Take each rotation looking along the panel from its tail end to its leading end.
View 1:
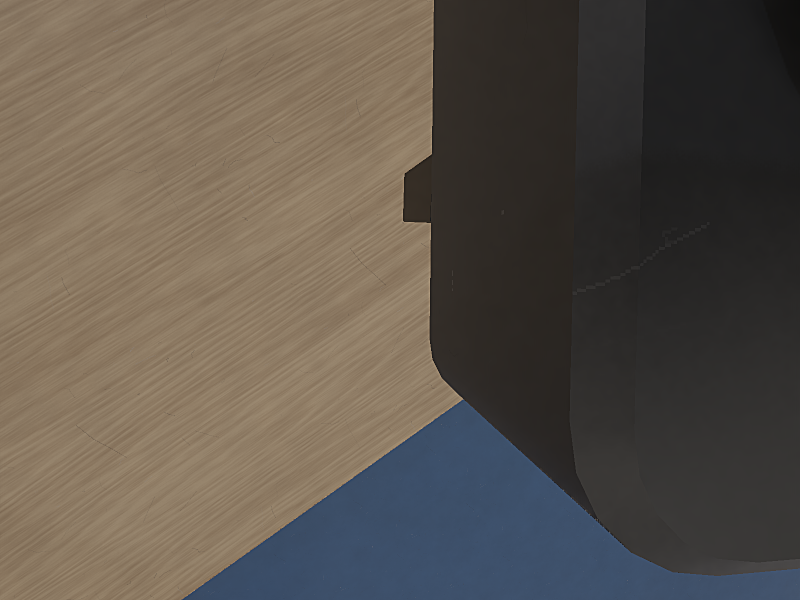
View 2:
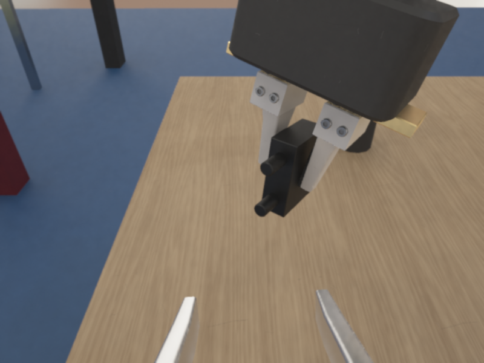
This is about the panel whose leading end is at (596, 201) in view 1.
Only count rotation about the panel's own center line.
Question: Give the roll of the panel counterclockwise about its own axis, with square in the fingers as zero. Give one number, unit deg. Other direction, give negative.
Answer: -9
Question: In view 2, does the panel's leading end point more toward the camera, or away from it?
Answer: toward
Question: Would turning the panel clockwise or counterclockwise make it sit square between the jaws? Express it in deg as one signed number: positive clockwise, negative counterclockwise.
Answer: -9
